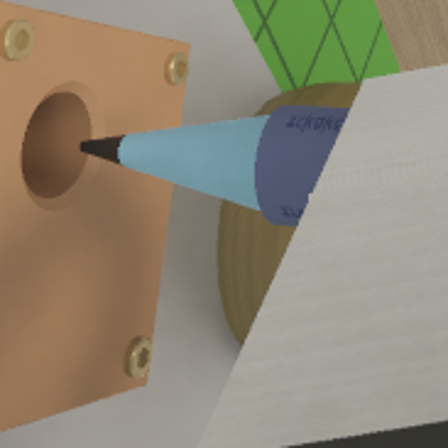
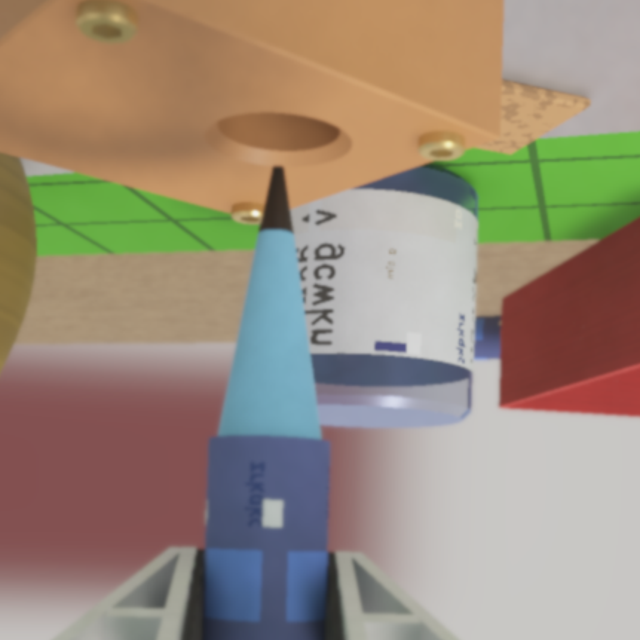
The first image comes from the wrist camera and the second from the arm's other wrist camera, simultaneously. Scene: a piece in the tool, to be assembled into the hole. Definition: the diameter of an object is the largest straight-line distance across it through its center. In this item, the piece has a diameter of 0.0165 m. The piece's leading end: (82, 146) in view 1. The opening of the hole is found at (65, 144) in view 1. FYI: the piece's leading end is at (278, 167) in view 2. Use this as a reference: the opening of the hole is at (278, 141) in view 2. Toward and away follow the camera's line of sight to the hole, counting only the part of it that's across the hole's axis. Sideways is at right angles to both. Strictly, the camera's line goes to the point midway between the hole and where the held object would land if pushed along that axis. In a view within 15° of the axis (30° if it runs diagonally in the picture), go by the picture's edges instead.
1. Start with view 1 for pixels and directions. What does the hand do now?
It's lined up and straight, so guide it straight in.
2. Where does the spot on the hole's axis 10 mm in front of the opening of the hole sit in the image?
(113, 149)
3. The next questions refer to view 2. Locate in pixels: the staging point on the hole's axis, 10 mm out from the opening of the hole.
(275, 213)
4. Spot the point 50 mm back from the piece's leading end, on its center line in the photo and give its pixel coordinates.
(266, 532)
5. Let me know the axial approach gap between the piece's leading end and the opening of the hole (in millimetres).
3.6 mm
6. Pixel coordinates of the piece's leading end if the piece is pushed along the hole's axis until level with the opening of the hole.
(279, 141)
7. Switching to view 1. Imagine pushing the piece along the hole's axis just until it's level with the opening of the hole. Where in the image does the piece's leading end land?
(65, 144)
